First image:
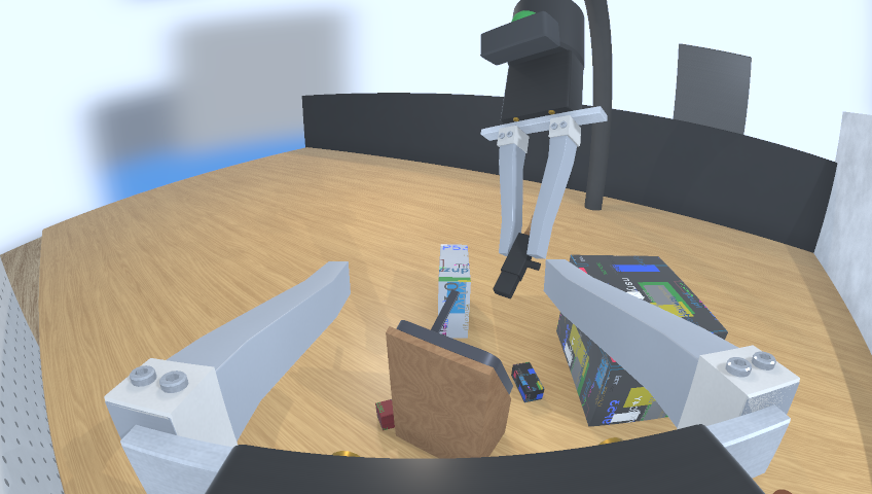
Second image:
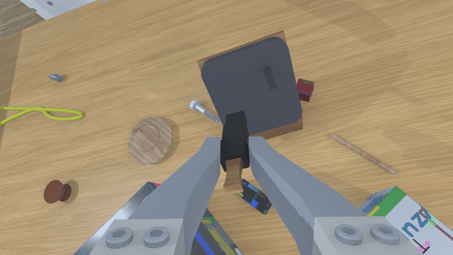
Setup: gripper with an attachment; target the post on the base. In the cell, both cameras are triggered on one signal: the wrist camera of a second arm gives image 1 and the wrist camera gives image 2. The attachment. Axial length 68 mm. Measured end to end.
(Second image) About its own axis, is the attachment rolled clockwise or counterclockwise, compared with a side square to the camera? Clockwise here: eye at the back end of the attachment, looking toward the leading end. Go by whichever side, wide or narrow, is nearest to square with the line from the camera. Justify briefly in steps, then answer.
Across its leading end, its midline runs from x=227, y=119 to x=245, y=114
Square to the camera, that would run from x=227, y=116 to x=245, y=117
So it's rolled about 19° counterclockwise
Answer: Counterclockwise
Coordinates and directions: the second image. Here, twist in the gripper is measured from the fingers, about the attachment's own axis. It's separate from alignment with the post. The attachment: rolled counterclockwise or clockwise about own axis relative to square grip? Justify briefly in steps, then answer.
Across its leading end, its midline runs from x=227, y=119 to x=245, y=114
Square in the fingers, that would run from x=227, y=116 to x=245, y=117
So it's rolled about 18° counterclockwise
Answer: Counterclockwise
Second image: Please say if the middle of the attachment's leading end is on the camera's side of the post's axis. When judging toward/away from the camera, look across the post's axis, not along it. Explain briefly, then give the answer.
The second image: leading end at x=236, y=117, post at x=273, y=89
The first image: leading end at x=501, y=294, post at x=455, y=291
Let g be the gap along the axis, d the offset away from the second image's camera, and s the offset to the right in the second image
s ≈ -29.2 mm
In the second image it looks 9.9 mm out along the axis: 0.48 g + 0.86 d + 0.14 s = 9.9
In the first image it looks 12.8 mm out along the axis: 0.94 g - 0.28 d - 0.18 s = 12.8
Solving: g = 11.0 mm, d = 10.1 mm
Answer: No
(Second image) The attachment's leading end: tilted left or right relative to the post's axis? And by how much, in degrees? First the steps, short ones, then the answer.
Leading end at x=236, y=117
50 mm back along its center line: x=234, y=164
If it were straight, that would be at x=239, y=166
The difference has a component of 4.7 px left
At about 1.81 px/mm, that's 4.7 / 1.81 = 2.6 mm
Its back end leans asin(2.6 / 50) = 3° that way, so its leading end points right
Answer: Right, 3°
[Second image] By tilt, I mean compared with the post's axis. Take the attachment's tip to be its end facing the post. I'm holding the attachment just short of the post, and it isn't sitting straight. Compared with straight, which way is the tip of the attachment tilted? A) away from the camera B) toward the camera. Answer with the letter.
A
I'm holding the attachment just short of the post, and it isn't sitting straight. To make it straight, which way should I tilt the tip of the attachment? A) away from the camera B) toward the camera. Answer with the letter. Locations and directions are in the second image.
B
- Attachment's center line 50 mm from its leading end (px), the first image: x=528, y=237
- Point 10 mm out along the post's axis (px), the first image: x=461, y=279
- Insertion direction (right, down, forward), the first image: [-0.45, 0.80, -0.40]
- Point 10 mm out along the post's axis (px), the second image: x=275, y=95
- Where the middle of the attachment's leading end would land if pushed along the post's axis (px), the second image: x=236, y=109
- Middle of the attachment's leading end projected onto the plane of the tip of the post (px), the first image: x=495, y=307
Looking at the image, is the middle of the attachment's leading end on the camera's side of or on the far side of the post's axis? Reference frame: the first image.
Camera's side
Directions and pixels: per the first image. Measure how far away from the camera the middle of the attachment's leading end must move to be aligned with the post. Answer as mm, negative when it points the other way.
5.6
